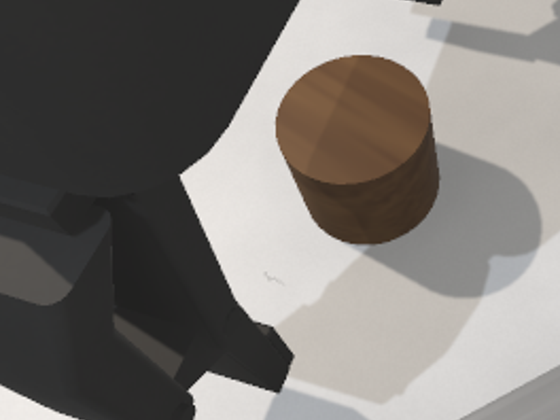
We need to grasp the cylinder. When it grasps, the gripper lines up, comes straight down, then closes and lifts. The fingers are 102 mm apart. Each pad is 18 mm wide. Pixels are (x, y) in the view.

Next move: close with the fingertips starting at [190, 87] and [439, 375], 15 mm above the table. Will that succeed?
No.
